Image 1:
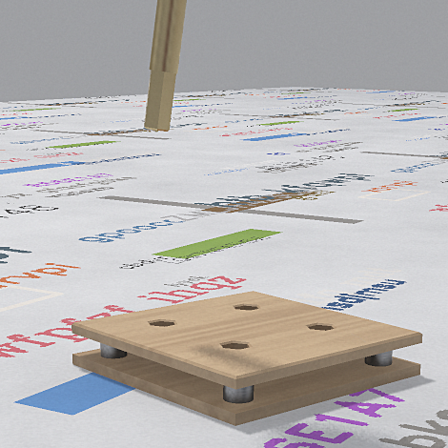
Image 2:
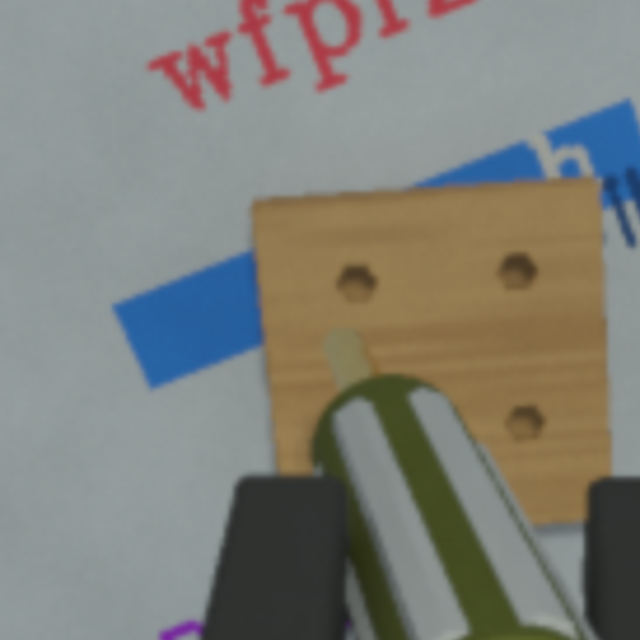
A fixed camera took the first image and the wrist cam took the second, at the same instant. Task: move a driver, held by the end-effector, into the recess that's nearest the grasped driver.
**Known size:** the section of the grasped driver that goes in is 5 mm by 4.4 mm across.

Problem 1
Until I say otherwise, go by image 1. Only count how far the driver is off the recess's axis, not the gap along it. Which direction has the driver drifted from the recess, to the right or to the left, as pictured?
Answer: It has drifted to the left.
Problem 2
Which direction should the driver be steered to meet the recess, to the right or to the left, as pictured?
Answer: It should be steered to the right.
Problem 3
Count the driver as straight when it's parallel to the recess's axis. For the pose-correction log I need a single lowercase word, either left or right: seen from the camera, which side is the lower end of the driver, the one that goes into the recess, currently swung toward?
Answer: left
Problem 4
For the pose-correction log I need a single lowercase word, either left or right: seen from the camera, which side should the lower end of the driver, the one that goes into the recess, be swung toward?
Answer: right
